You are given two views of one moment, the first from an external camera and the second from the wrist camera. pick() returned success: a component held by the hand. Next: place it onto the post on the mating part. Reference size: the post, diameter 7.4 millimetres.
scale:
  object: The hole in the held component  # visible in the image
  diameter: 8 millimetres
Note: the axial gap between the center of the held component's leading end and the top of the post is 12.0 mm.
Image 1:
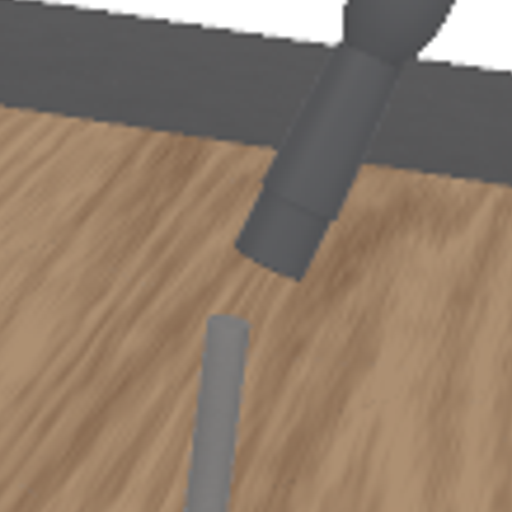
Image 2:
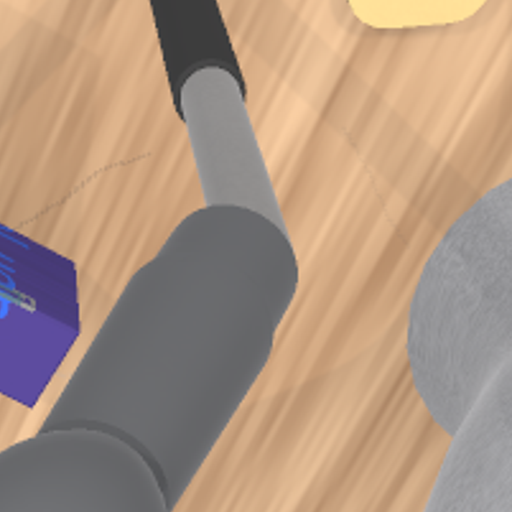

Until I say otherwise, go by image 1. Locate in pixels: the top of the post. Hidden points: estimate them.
[228, 322]

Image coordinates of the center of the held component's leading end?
[267, 264]

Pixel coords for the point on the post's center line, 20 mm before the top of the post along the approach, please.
[242, 209]

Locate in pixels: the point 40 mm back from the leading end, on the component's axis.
[373, 49]

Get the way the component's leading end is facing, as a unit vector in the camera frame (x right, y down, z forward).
[-0.44, 0.90, 0.06]

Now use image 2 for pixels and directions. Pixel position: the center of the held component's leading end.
[231, 267]

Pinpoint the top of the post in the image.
[258, 262]

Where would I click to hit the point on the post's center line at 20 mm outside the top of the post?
[283, 348]

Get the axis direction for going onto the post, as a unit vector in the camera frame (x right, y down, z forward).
[-0.01, -0.54, 0.84]

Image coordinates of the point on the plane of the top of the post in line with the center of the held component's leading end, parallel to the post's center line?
[219, 219]

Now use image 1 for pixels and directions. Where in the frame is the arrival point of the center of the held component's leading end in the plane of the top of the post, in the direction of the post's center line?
[258, 332]

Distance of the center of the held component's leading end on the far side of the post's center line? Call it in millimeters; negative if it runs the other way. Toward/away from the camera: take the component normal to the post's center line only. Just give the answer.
-3

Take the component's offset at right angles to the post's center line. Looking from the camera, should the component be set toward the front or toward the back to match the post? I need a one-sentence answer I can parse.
It should be set toward the back.

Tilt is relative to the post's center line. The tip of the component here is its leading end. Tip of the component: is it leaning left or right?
Left.

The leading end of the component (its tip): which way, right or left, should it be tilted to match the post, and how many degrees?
Right, 19°

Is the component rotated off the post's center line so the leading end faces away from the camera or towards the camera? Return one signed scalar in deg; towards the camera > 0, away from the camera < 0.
+10

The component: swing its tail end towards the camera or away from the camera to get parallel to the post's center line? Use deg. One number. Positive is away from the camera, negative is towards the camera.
-10
